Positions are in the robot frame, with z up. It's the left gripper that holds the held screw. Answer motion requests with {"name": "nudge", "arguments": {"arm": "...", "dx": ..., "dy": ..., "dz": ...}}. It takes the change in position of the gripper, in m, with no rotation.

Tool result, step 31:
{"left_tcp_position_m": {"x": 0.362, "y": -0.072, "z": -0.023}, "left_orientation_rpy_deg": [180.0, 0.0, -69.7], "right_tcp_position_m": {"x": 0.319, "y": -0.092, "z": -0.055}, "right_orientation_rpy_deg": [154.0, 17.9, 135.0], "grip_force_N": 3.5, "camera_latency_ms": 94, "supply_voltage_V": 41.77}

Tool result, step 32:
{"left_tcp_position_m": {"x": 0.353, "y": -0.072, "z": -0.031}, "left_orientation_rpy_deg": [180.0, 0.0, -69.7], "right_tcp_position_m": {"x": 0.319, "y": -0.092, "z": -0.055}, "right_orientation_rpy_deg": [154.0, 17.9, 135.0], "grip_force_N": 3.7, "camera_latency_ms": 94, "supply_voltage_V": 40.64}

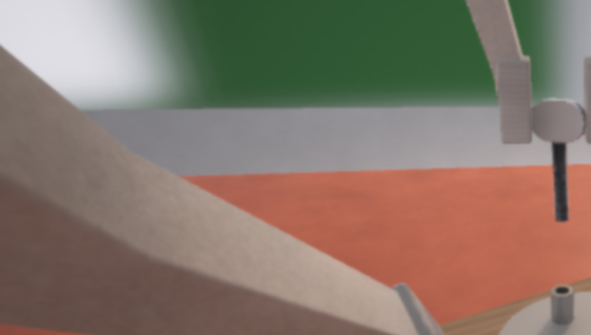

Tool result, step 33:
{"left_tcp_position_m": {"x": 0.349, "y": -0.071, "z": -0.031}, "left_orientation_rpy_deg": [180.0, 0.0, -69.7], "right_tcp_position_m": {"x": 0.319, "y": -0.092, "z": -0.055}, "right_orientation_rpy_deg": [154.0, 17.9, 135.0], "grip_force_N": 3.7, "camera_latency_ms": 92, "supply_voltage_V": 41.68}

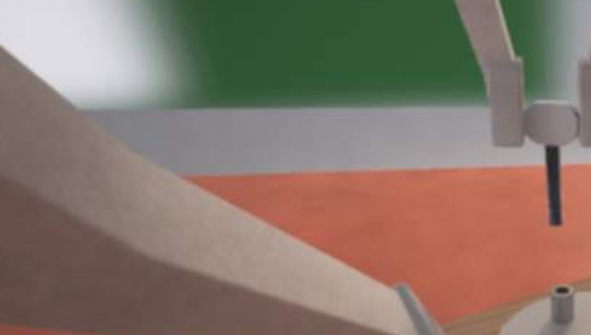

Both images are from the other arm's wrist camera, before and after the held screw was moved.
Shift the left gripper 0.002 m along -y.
{"name": "nudge", "arguments": {"arm": "left", "dx": 0.000, "dy": -0.002, "dz": 0.000}}
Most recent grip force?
3.7 N
